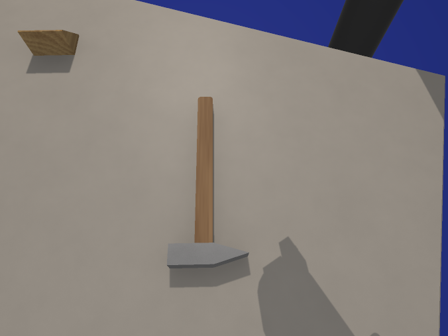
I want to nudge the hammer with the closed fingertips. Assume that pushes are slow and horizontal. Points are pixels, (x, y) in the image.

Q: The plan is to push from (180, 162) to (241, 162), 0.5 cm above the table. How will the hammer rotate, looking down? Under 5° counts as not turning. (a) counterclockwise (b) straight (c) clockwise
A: c
